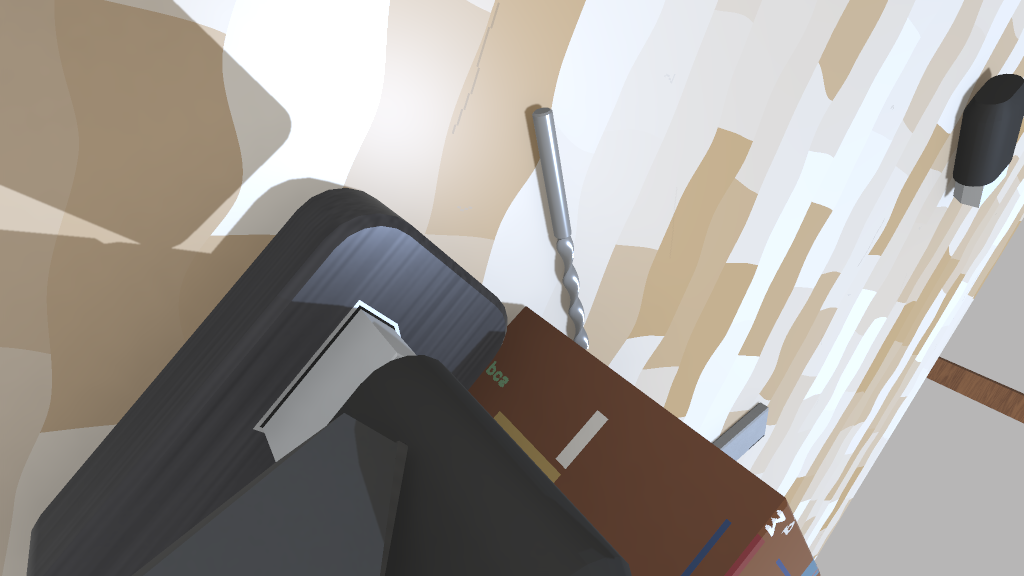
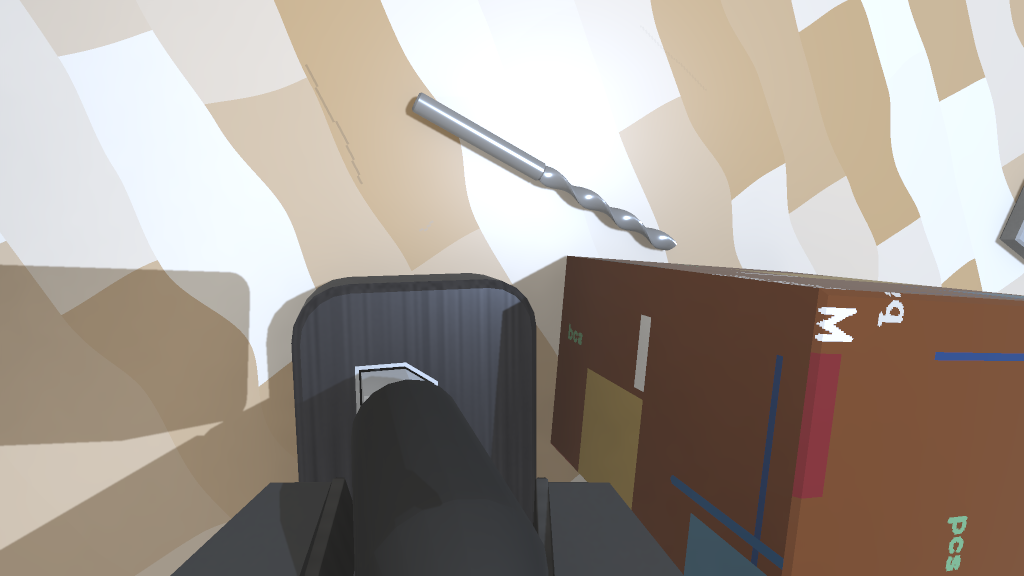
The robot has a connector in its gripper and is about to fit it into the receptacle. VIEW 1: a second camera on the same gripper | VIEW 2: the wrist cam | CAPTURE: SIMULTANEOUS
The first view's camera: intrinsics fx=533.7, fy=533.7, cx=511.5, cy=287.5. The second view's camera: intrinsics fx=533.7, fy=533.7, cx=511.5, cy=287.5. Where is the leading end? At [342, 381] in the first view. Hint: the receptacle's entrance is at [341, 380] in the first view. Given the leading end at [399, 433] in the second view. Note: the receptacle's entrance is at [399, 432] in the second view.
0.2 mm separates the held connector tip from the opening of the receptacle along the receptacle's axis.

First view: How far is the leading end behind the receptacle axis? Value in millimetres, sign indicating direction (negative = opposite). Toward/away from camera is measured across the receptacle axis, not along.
0.1
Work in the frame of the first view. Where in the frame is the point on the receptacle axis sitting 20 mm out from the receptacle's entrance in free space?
[394, 463]
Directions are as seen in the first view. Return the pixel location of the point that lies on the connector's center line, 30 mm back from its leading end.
[430, 521]
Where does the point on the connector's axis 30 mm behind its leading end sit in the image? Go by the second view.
[425, 527]
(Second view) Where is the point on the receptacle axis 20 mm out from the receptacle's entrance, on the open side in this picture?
[413, 486]
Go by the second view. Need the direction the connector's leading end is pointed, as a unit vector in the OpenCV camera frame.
[-0.30, -0.11, 0.95]
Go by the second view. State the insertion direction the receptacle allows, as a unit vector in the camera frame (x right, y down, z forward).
[-0.30, -0.11, 0.95]
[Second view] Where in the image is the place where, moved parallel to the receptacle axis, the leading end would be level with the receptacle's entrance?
[399, 432]
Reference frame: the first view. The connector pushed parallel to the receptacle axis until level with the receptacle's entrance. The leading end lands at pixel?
[341, 381]
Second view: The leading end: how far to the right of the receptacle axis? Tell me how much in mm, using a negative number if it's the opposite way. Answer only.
0.1
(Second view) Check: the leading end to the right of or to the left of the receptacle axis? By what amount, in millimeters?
Right, 0.1 mm
